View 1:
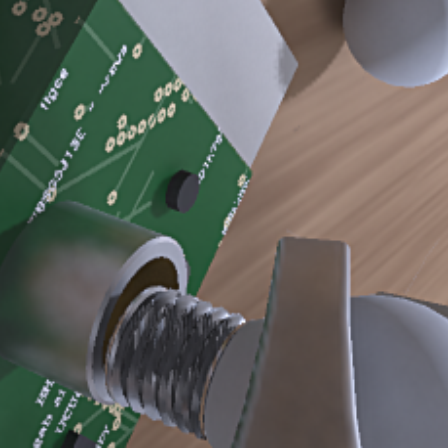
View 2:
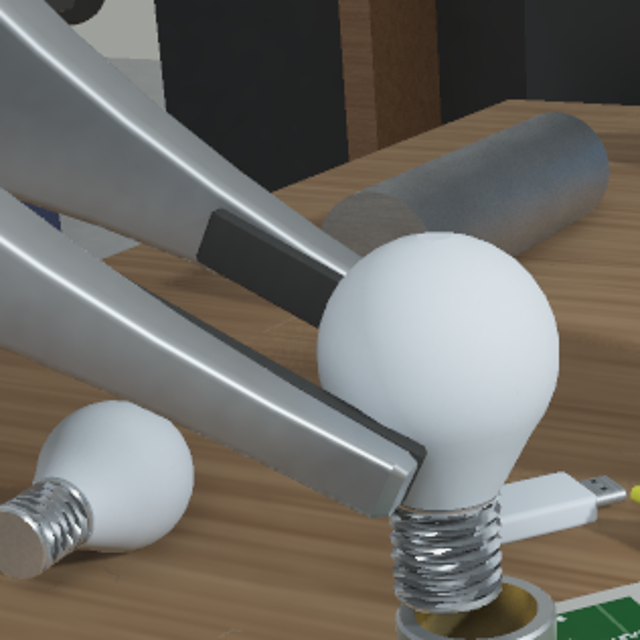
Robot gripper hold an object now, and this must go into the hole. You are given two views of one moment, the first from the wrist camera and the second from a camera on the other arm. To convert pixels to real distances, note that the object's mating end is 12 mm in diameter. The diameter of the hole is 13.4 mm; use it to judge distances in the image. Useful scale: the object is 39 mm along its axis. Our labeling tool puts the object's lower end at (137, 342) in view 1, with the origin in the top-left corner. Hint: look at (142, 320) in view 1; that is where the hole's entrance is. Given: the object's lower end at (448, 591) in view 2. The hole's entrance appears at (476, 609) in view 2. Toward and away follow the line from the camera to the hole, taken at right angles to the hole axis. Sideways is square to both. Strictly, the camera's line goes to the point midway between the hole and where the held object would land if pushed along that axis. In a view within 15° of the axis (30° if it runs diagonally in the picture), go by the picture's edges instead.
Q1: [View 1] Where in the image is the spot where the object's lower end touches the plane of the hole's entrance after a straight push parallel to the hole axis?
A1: (123, 336)
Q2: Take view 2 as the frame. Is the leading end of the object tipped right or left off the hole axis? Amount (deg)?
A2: 1° left
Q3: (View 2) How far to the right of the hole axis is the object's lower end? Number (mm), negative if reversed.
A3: -3
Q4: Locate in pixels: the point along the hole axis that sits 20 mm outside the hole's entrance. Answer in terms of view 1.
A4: (310, 391)
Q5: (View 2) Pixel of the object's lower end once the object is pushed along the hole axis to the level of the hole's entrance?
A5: (448, 605)
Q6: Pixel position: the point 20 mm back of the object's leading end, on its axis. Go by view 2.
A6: (441, 416)
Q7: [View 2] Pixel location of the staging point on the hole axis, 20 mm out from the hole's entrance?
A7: (468, 435)
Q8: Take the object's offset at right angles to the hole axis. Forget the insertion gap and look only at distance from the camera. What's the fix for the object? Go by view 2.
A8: Move it toward the camera.
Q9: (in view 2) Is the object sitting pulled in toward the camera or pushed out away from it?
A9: Pushed out away from the camera, 1 mm.
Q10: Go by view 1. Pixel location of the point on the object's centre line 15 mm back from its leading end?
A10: (265, 393)
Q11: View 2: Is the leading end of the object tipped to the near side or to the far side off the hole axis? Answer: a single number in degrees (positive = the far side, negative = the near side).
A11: -1
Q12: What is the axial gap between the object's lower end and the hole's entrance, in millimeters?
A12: 2
